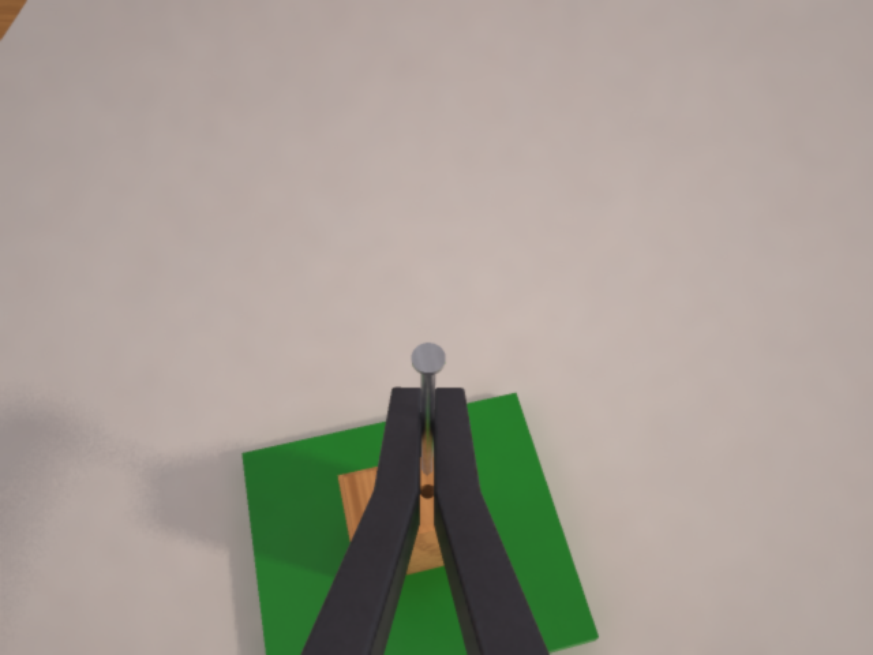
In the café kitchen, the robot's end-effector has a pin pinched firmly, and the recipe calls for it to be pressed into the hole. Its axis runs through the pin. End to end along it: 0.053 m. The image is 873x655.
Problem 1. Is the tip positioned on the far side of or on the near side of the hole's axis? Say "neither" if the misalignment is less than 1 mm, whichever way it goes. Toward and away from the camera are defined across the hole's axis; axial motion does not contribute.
neither
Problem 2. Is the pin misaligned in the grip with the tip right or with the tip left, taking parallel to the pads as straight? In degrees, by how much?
0.0 deg
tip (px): [427, 474]
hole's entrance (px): [427, 491]
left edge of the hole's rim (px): [419, 491]
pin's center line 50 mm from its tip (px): [428, 365]
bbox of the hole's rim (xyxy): [419, 484, 434, 498]
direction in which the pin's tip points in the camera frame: [-0.01, 0.52, 0.85]
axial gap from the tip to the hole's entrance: 10.8 mm
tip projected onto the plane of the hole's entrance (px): [427, 491]
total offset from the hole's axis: 0.0 mm
